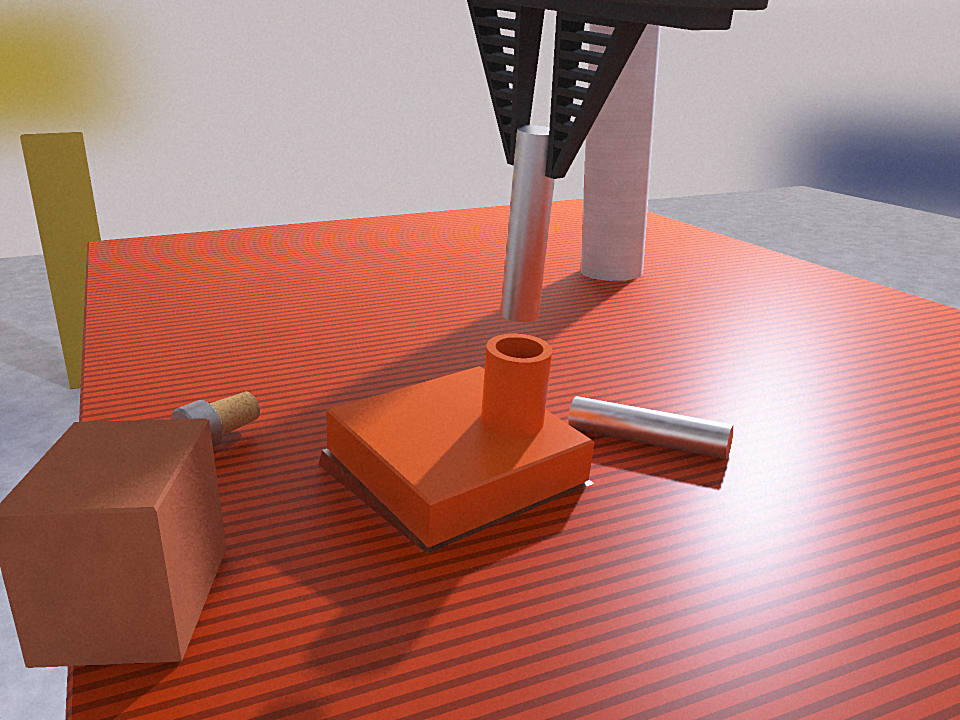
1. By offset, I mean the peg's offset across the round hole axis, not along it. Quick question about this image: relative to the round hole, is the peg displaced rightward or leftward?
It's displaced leftward.

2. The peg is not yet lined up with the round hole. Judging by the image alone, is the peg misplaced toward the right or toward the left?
Toward the left

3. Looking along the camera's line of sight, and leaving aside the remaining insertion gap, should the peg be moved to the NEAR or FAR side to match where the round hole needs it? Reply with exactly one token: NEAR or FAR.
NEAR
